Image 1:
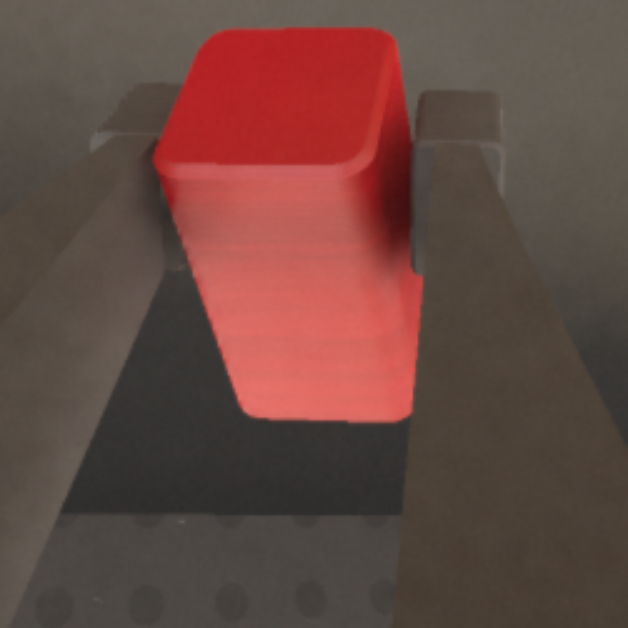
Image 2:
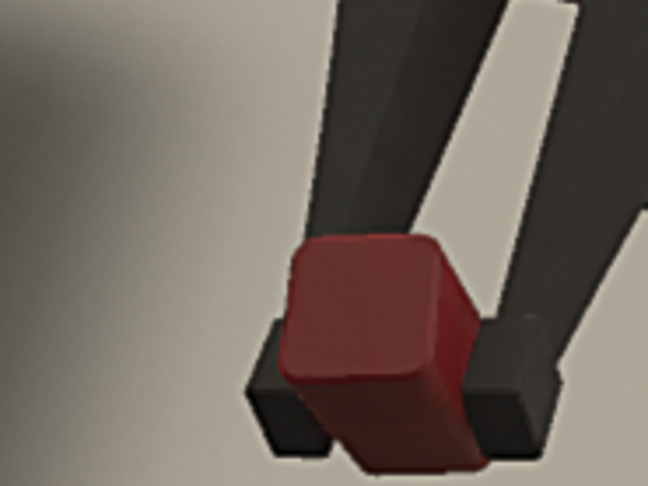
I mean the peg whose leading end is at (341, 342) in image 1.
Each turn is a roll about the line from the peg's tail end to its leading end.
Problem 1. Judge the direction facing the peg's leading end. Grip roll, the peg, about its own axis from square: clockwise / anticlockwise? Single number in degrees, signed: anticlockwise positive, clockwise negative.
4
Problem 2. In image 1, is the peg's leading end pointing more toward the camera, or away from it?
away
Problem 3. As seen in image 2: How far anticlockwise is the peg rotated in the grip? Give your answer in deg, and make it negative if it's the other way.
4
